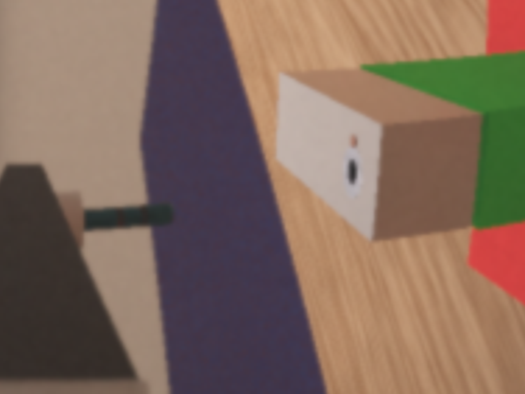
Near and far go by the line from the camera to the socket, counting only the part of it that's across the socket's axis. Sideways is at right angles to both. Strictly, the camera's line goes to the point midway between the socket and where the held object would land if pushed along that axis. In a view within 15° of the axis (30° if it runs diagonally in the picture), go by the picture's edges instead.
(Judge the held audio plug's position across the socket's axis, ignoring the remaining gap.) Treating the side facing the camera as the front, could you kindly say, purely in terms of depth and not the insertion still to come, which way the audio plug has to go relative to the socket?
Toward the front
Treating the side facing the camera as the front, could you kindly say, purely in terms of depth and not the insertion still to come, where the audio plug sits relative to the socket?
Behind it
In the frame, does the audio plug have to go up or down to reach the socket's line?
It has to go up in the frame.
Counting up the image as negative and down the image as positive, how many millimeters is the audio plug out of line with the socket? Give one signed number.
+5 mm
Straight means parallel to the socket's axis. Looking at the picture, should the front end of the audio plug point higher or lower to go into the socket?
lower
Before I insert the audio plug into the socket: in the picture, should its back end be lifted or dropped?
Lifted
